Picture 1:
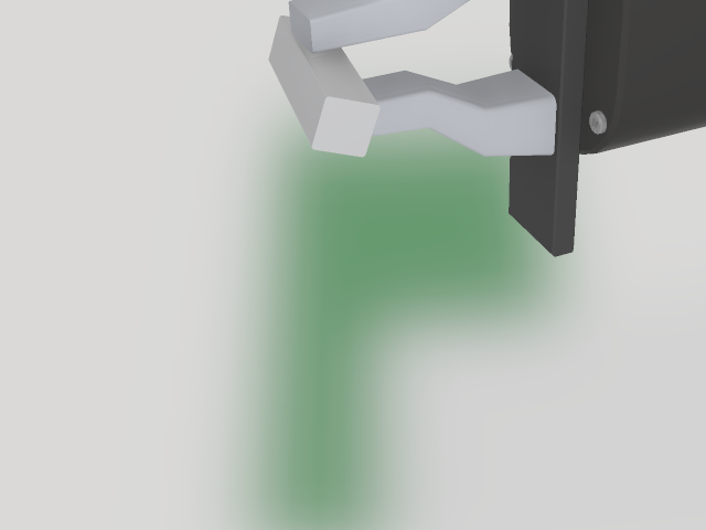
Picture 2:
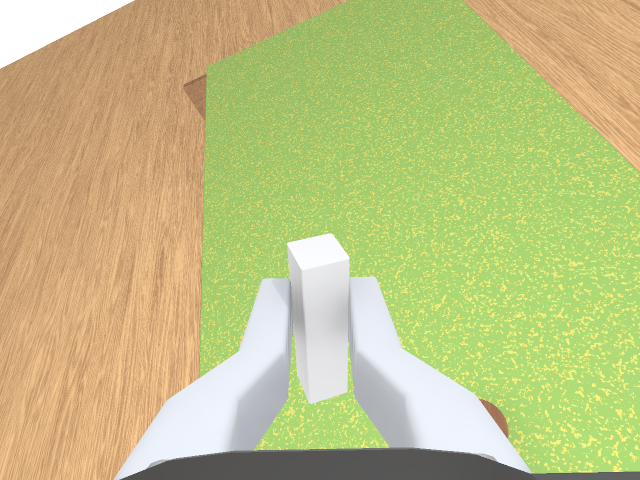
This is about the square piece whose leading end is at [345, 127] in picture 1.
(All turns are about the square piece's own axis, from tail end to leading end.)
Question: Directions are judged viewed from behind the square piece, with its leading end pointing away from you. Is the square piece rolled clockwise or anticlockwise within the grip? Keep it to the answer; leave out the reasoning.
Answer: anticlockwise
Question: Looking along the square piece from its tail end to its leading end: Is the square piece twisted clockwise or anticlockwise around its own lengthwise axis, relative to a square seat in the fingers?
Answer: anticlockwise
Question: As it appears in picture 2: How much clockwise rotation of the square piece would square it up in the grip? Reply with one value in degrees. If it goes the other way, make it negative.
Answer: 19.6
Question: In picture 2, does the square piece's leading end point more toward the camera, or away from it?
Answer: away
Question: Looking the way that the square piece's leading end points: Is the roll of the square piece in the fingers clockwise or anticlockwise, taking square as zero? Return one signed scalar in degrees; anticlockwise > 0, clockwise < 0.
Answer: 19.6
